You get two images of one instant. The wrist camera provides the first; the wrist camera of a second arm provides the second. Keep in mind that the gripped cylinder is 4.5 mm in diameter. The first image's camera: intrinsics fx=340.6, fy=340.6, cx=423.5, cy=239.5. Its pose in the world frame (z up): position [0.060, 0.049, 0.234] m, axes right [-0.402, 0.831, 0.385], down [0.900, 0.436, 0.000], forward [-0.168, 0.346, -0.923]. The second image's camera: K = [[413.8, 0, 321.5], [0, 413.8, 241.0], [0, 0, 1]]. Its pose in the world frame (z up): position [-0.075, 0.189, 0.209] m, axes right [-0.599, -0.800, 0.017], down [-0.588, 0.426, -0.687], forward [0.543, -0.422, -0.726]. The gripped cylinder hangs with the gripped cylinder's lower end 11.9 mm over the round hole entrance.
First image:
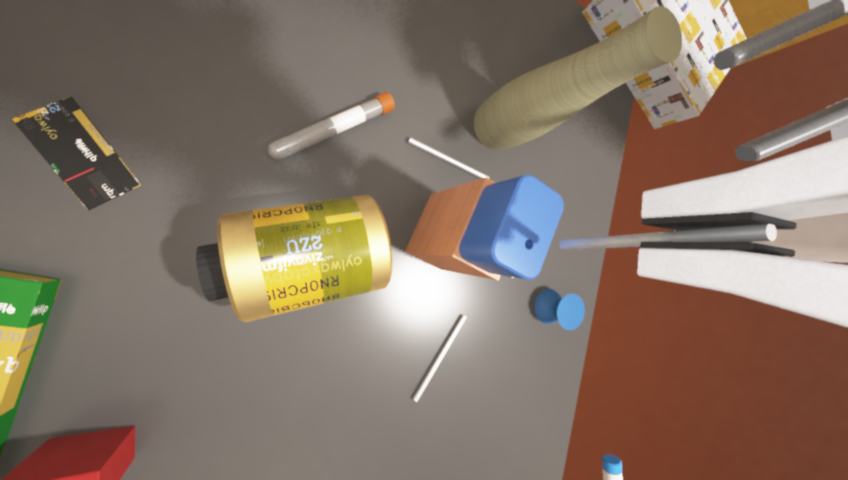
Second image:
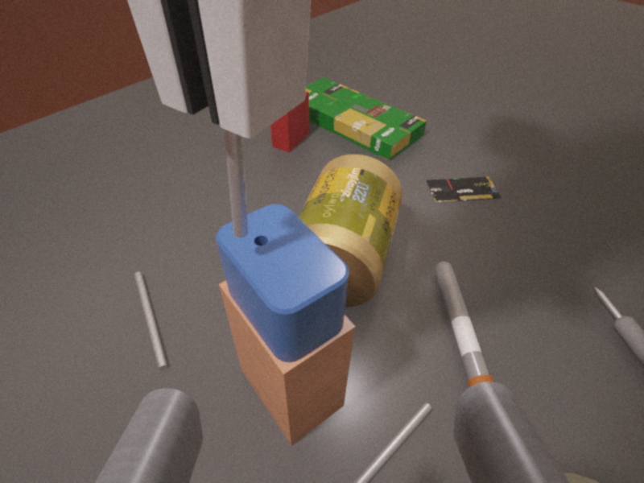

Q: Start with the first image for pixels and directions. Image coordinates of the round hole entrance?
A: (529, 244)

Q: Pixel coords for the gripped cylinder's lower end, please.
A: (563, 244)

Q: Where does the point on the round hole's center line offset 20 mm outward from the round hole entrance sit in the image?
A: (561, 245)

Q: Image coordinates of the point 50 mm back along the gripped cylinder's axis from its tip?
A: (683, 237)

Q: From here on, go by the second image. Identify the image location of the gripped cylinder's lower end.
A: (240, 232)

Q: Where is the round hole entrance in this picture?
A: (260, 240)

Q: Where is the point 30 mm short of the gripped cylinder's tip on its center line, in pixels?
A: (234, 150)

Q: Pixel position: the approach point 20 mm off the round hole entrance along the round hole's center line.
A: (255, 195)

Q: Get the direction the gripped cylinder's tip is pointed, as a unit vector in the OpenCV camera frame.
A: [-0.09, 0.69, 0.72]

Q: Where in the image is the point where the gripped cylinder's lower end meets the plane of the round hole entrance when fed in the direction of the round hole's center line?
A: (245, 258)

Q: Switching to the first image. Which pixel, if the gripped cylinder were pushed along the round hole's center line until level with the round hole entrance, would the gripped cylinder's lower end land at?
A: (544, 244)

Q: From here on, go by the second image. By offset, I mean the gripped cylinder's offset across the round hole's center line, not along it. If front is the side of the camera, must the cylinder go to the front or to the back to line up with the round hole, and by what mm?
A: To the back, 7 mm.

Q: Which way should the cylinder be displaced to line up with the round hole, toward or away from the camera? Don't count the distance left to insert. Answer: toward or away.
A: away

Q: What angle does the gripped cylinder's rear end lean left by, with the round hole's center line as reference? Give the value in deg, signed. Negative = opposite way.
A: -4

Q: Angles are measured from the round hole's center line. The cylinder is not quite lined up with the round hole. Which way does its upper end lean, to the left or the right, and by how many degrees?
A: To the right, 4°
